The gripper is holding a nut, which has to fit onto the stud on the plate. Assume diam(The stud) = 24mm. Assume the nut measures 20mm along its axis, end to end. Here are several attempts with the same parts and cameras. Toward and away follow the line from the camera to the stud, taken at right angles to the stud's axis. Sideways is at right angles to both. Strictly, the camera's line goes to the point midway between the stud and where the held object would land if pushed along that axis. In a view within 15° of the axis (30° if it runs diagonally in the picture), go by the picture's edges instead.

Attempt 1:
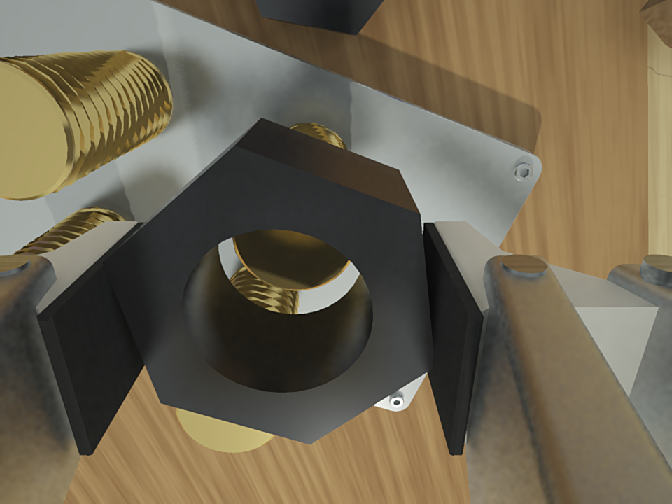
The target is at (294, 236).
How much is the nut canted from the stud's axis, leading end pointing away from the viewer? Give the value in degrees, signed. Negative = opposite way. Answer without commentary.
0
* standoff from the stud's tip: 0.0066 m

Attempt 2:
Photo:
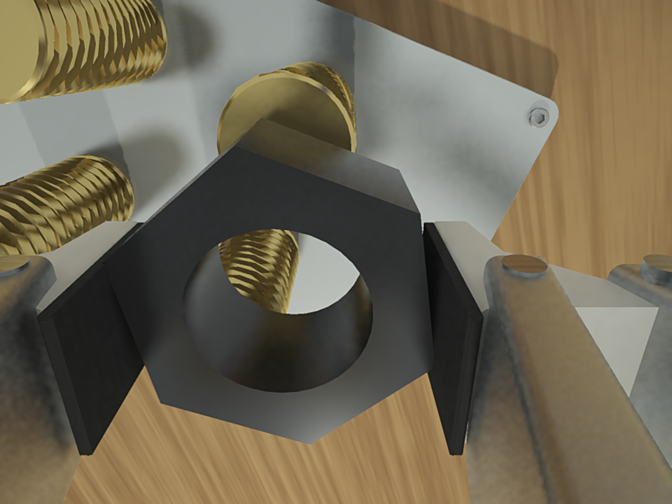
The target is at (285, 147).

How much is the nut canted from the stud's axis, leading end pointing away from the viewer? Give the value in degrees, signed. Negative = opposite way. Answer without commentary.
0

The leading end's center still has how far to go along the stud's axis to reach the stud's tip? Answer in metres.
Hard to tell when looking along the axis: probably 0.0040 to 0.0150 m. A side view would settle it.

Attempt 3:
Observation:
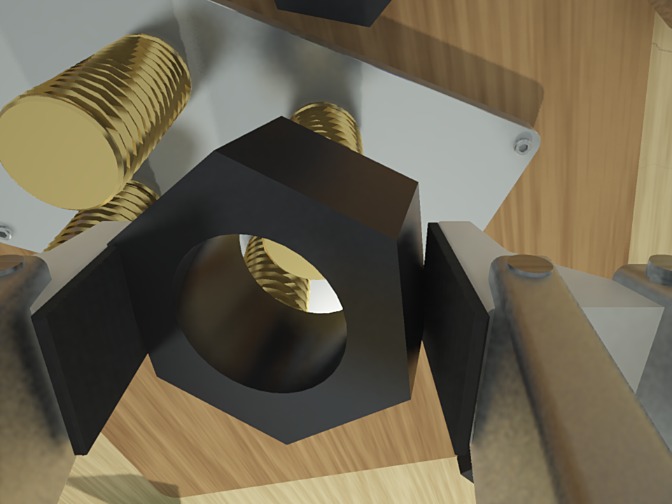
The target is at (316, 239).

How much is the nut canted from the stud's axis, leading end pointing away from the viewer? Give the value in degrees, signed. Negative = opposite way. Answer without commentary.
+7
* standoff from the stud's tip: 0.0178 m

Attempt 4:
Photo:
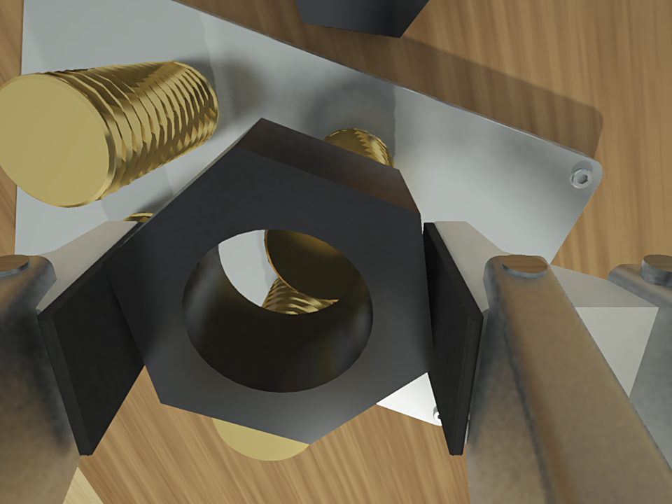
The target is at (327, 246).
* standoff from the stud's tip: 0.0048 m

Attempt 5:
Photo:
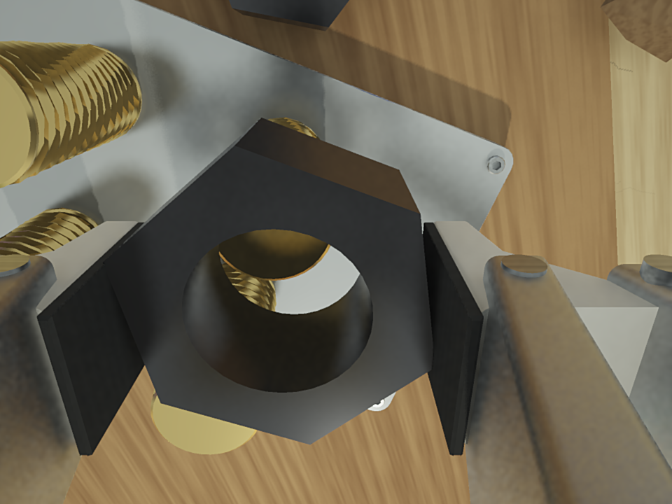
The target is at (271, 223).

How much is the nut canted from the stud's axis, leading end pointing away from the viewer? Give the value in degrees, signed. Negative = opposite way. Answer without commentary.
-2
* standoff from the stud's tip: 0.0061 m

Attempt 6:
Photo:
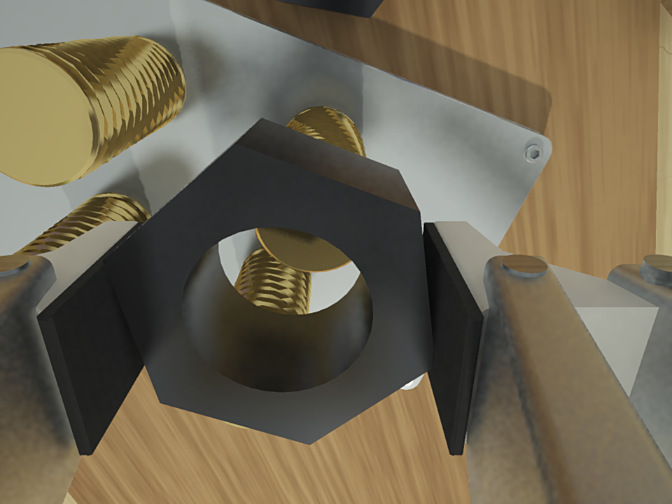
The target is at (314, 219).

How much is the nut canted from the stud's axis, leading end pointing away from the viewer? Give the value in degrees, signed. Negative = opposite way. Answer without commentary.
+3
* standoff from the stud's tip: 0.0099 m

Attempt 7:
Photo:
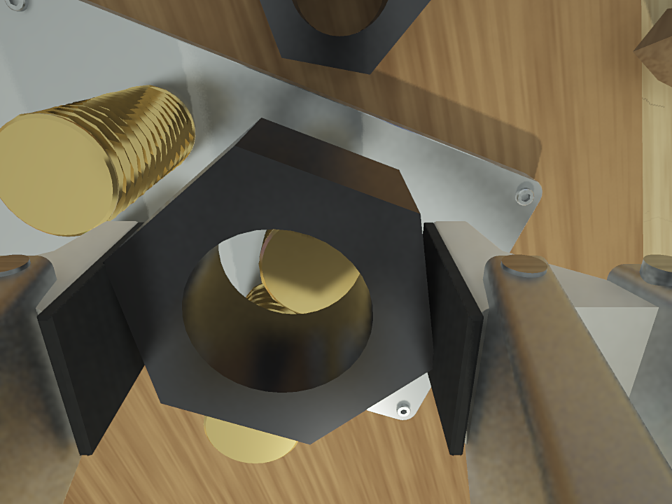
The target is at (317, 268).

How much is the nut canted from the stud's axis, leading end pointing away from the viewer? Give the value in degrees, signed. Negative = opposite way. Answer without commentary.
0
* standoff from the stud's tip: 0.0115 m

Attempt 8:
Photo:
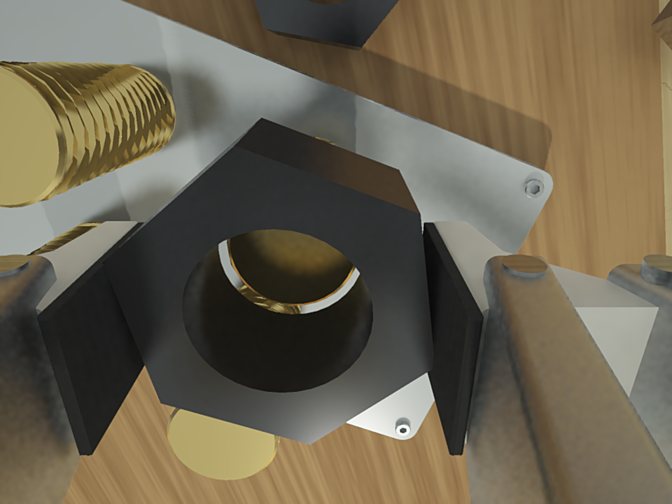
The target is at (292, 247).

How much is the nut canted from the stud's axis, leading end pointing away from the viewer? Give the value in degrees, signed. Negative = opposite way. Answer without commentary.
-3
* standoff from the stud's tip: 0.0021 m
